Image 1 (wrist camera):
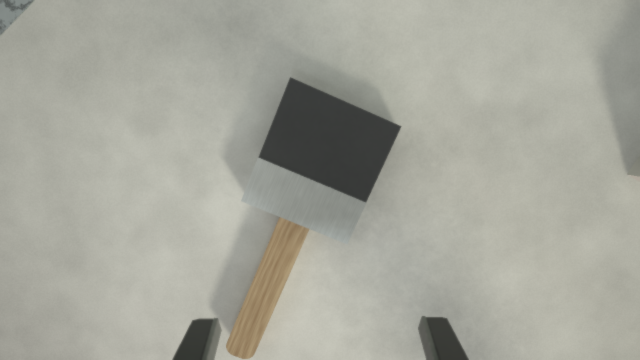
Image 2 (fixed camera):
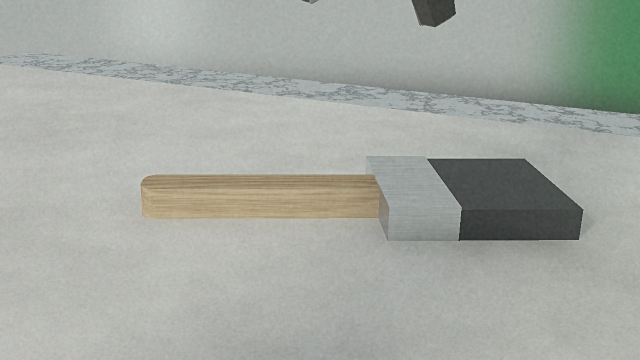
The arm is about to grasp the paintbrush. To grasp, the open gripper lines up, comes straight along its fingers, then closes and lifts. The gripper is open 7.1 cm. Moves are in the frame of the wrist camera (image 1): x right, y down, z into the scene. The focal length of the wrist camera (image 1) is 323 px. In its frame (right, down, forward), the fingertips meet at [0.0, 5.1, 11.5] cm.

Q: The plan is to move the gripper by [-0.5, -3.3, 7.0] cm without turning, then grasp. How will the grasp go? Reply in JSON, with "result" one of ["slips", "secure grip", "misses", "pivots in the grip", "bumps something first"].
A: {"result": "secure grip"}

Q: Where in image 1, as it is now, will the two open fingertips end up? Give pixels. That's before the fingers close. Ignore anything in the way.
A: [249, 211] and [373, 210]

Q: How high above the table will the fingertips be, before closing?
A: 0.6 cm
